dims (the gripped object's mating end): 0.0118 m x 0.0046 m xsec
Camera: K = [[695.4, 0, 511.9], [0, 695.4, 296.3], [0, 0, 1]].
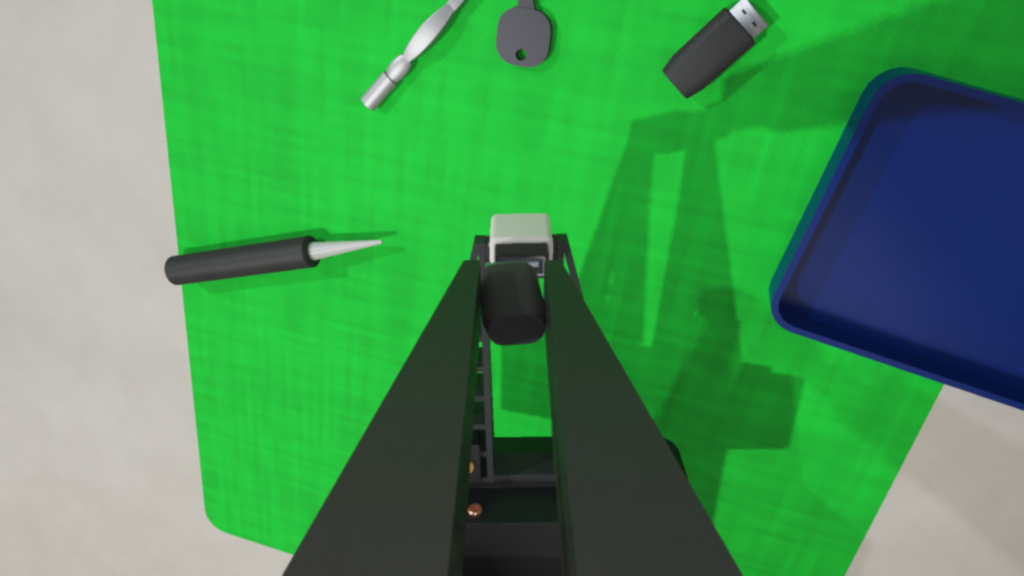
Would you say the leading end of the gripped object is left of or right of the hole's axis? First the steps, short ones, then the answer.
Leading end at (506, 268), hole at (521, 266)
Gap along the axis ≈ 1.7 mm
Pushed straight in, it lands at (506, 265)
Its miss has a component of 15.0 px left
Scale that way ≈ 3.59 px/mm
Offset = 15.0 / 3.59 = 4.2 mm
So: Left
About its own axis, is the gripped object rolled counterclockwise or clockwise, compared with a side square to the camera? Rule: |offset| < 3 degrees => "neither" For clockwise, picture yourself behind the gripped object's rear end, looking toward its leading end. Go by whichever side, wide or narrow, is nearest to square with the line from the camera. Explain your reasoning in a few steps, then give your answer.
Across its leading end, its midline runs from (485, 269) to (527, 266)
Square to the camera, that would run from (485, 271) to (527, 264)
So it's rolled about 5° clockwise
So: Clockwise
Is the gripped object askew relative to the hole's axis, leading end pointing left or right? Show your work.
Leading end at (506, 268)
30 mm back along its center line: (515, 323)
If it were straight, that would be at (505, 323)
The difference has a component of 9.7 px right
At about 4.2 px/mm, that's 9.7 / 4.2 = 2.3 mm
Its rear end leans asin(2.3 / 30) = 4° that way, so its leading end points left
So: Left
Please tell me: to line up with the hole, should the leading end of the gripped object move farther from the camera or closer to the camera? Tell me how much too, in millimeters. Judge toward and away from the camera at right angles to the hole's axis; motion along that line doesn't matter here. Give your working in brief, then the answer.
Leading end at (506, 268), hole at (521, 266)
Gap along the axis ≈ 1.7 mm
Pushed straight in, it lands at (506, 265)
Its miss has a component of 0.7 px closer to the camera
Scale that way ≈ 3.23 px/mm
Offset = 0.7 / 3.23 = 0.2 mm
So: Farther, 0.2 mm
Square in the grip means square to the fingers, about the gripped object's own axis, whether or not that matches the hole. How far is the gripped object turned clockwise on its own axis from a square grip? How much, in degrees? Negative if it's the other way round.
-3
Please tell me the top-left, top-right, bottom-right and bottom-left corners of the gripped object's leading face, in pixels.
(484, 262), (527, 259), (528, 274), (485, 277)
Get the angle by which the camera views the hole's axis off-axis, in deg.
26 degrees
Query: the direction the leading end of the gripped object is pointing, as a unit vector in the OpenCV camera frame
[-0.08, -0.47, 0.88]
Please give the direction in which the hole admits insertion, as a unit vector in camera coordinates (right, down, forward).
[0.00, -0.48, 0.88]
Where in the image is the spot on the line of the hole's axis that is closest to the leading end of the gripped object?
(521, 269)
